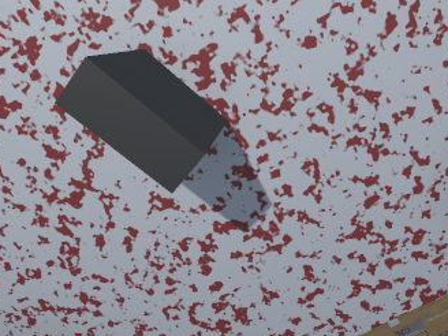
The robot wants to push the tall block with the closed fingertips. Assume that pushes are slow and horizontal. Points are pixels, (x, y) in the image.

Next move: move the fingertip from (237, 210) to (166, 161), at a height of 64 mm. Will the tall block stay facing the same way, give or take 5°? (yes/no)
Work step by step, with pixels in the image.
In the image, it goes mostly left.
The center of mass is at (156, 113). Projected to the push's height, it's at (146, 119).
The push's line passes below the center of mass.
Pushing left, below the center of mass, turns it clockwise.
Answer: no
